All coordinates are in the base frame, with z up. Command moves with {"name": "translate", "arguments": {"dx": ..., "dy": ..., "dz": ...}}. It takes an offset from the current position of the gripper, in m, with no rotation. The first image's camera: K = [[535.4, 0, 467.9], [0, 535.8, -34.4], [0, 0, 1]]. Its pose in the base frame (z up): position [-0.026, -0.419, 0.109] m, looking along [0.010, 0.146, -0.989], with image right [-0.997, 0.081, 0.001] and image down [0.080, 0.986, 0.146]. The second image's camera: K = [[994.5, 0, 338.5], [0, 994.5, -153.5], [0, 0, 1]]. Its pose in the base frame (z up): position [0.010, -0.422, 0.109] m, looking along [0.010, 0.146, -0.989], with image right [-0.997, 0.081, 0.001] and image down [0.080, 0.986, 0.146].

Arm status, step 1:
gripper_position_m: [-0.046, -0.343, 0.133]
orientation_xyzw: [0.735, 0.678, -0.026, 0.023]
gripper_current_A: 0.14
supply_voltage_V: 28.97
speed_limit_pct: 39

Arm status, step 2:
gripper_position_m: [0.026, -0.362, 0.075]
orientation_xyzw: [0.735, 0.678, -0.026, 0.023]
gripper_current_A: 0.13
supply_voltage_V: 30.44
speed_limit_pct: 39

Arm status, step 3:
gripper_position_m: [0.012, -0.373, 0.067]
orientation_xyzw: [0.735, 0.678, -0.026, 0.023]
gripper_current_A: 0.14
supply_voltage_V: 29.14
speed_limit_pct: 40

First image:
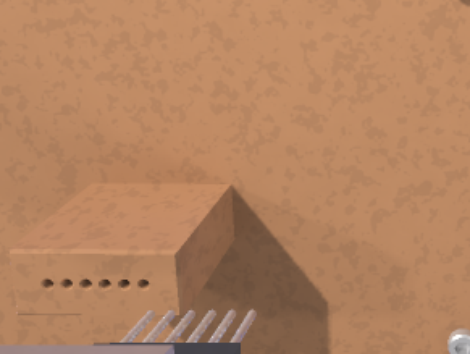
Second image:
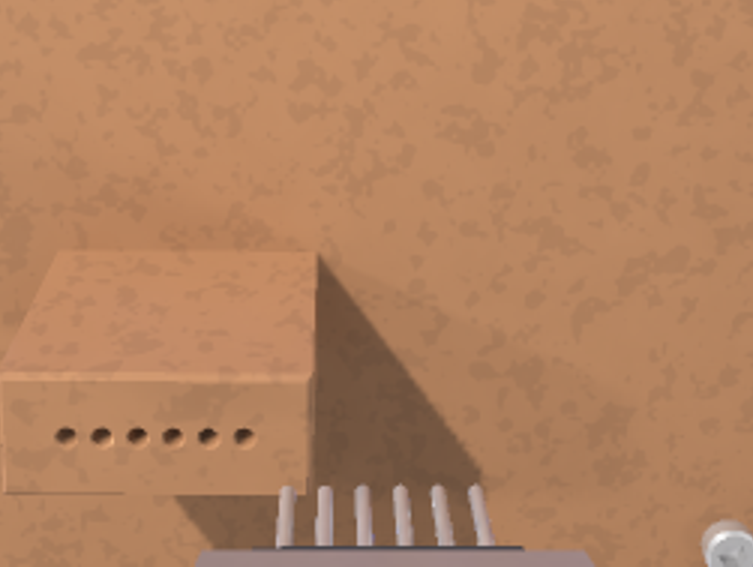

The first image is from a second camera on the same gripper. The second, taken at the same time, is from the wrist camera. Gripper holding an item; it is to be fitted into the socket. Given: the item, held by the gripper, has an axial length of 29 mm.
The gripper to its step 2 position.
{"name": "translate", "arguments": {"dx": 0.014, "dy": 0.011, "dz": 0.008}}
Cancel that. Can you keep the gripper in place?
{"name": "translate", "arguments": {"dx": 0.000, "dy": 0.000, "dz": 0.000}}
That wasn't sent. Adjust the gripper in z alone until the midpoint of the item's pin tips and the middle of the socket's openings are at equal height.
{"name": "translate", "arguments": {"dx": 0.000, "dy": 0.000, "dz": -0.004}}
